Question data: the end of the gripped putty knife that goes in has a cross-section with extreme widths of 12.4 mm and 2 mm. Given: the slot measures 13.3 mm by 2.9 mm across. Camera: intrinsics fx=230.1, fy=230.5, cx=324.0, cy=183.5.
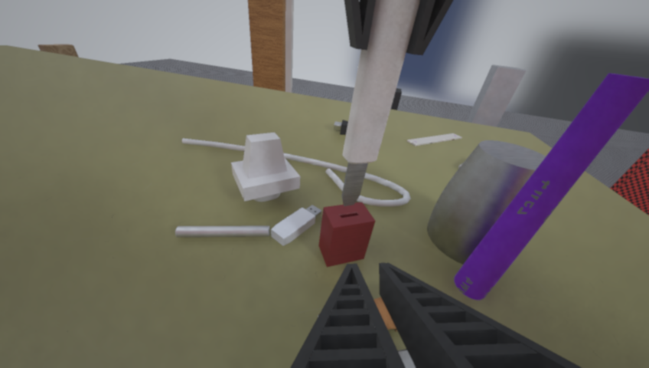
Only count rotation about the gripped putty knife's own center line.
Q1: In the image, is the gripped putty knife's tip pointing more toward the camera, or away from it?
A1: Away

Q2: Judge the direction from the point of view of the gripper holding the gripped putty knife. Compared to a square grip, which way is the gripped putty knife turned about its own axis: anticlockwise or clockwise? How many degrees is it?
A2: 14 degrees anticlockwise

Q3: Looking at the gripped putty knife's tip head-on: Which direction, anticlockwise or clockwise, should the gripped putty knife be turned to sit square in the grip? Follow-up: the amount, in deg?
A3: 14 degrees anticlockwise
